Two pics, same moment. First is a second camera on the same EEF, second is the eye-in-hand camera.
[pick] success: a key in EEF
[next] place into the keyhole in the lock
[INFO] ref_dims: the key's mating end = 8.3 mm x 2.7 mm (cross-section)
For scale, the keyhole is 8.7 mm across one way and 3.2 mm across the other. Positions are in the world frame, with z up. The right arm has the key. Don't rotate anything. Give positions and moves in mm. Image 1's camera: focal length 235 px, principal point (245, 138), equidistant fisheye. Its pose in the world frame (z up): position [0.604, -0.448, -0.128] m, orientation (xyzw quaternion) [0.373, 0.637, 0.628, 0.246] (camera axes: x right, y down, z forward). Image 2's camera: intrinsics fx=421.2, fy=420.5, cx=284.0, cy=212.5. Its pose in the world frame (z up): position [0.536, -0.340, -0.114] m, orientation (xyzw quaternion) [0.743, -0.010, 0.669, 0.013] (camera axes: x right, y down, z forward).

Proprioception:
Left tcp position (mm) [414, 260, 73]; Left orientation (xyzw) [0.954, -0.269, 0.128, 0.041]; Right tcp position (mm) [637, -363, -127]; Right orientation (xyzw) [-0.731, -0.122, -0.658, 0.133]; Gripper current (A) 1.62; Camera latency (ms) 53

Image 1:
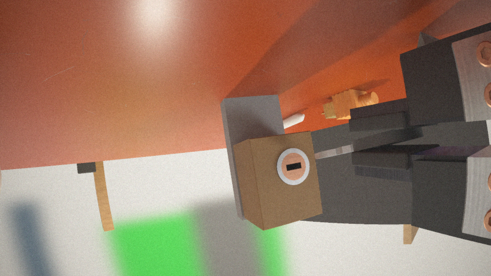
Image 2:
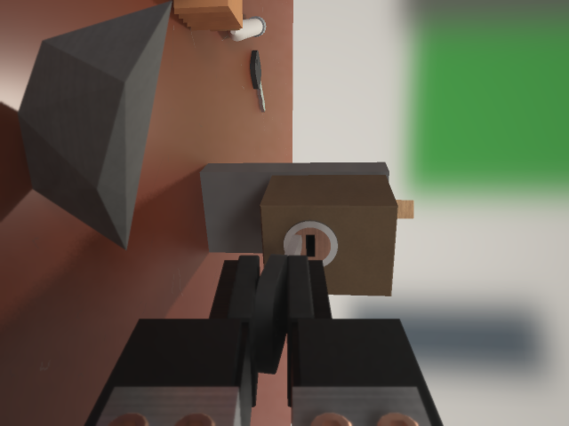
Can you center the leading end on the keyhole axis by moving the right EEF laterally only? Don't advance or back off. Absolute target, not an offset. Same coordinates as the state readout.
[640, -370, -124]
